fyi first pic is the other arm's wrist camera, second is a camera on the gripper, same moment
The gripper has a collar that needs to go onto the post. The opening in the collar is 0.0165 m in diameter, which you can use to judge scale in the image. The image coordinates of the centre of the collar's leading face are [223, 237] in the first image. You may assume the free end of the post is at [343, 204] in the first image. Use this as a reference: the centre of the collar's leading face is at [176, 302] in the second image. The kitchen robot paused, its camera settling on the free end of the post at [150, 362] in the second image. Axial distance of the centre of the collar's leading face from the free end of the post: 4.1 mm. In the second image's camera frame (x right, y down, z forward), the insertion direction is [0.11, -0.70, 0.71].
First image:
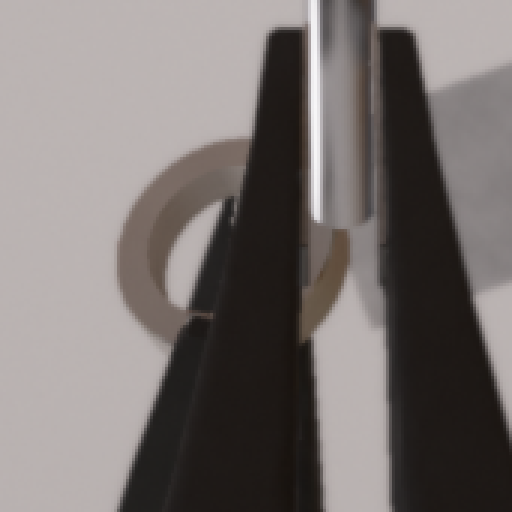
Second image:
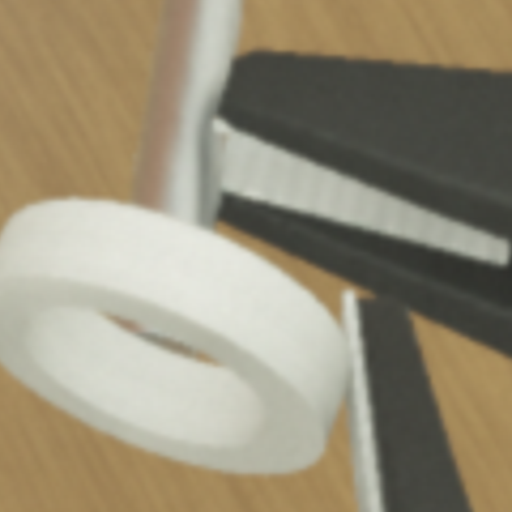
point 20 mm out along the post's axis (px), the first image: [345, 337]
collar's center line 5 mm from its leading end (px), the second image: [147, 371]
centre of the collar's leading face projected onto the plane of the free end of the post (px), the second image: [183, 253]
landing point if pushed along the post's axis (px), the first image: [221, 208]
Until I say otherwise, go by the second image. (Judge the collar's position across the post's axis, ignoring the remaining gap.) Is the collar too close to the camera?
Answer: Yes.
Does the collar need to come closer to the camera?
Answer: No.
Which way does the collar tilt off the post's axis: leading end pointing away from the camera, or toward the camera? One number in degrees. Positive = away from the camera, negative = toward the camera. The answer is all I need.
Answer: -14
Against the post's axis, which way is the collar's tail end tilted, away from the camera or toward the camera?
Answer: away
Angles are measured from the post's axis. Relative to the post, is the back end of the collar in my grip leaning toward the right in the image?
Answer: No
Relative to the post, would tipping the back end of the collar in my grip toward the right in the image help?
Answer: Yes
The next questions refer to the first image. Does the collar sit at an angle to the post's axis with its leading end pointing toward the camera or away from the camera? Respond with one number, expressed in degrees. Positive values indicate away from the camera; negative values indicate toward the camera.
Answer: -13
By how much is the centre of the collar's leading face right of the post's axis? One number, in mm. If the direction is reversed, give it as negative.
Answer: -12
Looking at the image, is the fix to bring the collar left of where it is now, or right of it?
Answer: The fix is to bring it right.
